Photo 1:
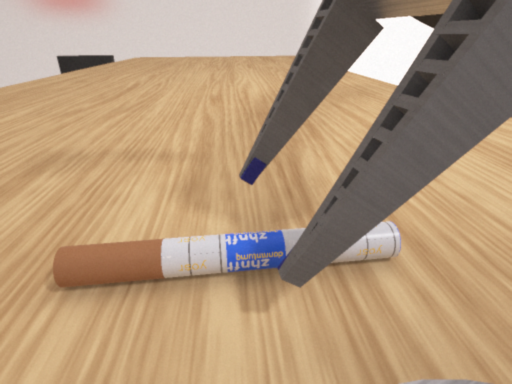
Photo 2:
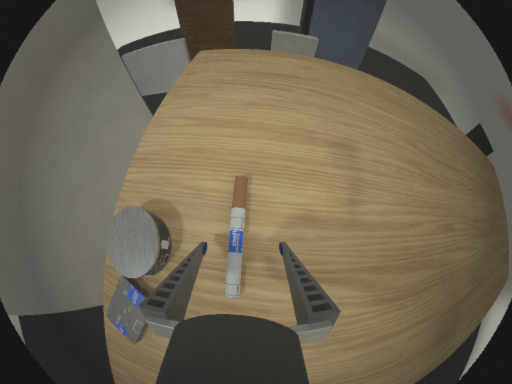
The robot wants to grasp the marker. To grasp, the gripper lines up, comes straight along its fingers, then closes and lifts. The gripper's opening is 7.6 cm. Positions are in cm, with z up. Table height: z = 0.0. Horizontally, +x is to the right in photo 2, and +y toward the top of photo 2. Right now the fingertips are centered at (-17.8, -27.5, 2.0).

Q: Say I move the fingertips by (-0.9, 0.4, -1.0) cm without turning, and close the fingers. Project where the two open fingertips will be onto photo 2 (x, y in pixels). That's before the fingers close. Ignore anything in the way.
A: (202, 241) and (269, 242)

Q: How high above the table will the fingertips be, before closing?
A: 1.0 cm

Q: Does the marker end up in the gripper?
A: Yes.
